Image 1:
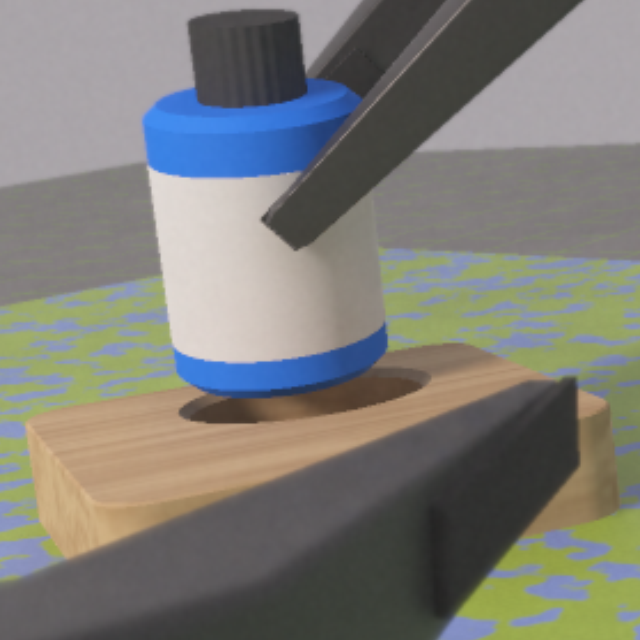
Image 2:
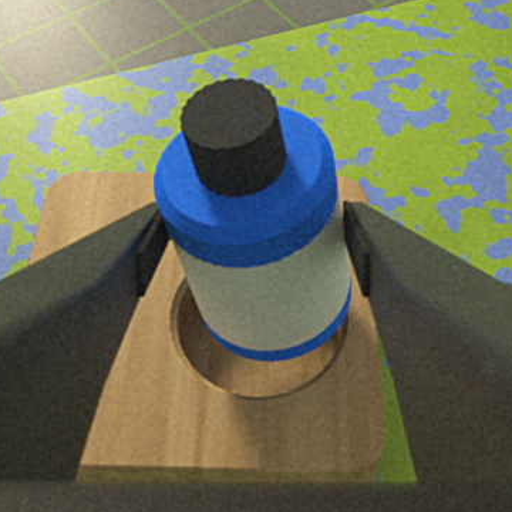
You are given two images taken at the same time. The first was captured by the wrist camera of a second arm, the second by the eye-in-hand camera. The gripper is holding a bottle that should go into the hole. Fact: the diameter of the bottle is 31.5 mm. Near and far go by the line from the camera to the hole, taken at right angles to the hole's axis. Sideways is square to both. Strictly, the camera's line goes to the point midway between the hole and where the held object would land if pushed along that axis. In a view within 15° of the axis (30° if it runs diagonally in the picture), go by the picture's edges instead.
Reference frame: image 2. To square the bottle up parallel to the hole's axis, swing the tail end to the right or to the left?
right
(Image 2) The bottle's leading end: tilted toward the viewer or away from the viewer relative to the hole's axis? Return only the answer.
toward
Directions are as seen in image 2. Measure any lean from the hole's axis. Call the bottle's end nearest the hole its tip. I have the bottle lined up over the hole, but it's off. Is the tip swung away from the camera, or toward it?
Toward the camera.
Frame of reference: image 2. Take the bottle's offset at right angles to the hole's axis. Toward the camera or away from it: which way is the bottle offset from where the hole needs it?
Away
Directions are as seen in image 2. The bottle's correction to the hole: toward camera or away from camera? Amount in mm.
Toward camera, 2 mm.
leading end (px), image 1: (285, 367)
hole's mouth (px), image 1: (307, 393)
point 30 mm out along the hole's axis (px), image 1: (283, 204)
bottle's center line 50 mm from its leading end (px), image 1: (247, 53)
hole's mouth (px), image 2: (259, 314)
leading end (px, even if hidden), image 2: (276, 296)
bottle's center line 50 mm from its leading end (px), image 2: (234, 135)
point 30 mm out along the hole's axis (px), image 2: (257, 233)
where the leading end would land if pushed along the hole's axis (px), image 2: (276, 306)
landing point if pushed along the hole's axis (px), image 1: (288, 392)
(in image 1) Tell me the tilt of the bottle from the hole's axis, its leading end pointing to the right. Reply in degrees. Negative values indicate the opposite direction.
0
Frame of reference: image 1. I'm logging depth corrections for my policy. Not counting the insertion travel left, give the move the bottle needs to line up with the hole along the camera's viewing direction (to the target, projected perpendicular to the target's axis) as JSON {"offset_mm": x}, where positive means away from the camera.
{"offset_mm": -3}
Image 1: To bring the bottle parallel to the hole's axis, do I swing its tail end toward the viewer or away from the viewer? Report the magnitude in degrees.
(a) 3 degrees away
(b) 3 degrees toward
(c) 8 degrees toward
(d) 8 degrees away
d
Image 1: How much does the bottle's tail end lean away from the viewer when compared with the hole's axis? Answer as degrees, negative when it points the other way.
-8
